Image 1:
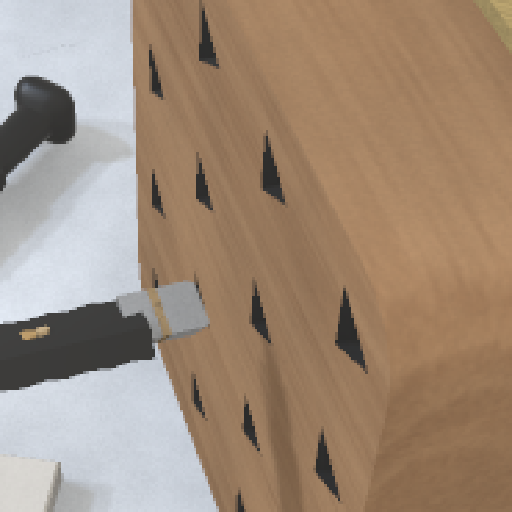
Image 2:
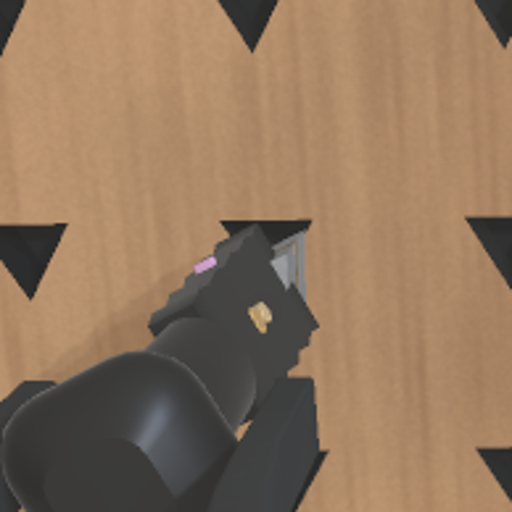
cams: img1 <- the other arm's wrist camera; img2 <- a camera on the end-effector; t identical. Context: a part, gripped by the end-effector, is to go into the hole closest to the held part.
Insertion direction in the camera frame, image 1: [0.97, -0.23, 0.11]
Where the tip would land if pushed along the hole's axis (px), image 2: (298, 245)
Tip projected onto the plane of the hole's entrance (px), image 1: (259, 299)

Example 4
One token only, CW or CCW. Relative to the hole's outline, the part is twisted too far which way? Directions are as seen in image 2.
CCW
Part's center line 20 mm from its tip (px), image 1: (79, 340)
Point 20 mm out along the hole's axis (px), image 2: (234, 288)
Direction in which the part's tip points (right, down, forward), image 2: [-0.01, -0.30, 0.95]
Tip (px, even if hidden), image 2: (284, 264)
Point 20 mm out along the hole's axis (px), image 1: (139, 342)
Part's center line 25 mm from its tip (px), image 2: (240, 323)
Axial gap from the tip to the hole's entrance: 10 mm

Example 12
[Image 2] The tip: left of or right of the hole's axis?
Right
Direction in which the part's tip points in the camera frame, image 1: [0.97, -0.23, 0.11]
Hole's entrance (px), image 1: (258, 315)
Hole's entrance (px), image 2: (268, 246)
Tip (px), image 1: (201, 312)

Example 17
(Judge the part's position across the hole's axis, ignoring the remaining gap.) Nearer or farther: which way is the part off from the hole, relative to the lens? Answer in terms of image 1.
Nearer

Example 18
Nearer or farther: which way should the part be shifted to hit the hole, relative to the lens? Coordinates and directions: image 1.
Farther
